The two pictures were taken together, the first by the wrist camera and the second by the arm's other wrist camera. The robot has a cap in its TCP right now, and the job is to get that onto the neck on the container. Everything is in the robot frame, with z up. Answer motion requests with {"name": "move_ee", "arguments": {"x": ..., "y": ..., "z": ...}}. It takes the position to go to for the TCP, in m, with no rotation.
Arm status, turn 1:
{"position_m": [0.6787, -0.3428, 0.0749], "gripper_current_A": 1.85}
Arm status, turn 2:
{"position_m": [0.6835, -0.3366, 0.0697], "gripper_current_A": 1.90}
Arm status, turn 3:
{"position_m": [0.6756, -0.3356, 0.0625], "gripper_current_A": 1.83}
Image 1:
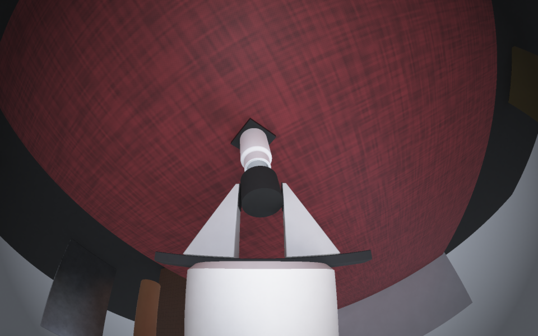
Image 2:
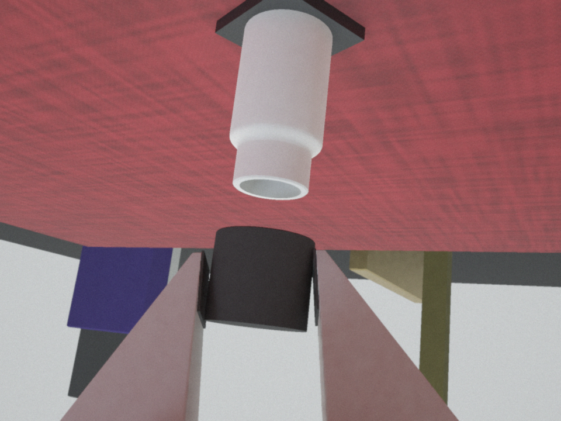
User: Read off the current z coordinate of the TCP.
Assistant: 0.0625

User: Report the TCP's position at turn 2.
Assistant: [0.6835, -0.3366, 0.0697]

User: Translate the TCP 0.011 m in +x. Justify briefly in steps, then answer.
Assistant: Now at [0.6756, -0.3356, 0.0625]
Move by [0.0110, 0.0000, 0.0000]
x: 0.6756 + 0.0110 = 0.6866
y: -0.3356 + 0.0000 = -0.3356
z: 0.0625 + 0.0000 = 0.0625
So: {"name": "move_ee", "arguments": {"x": 0.6866, "y": -0.3356, "z": 0.0625}}
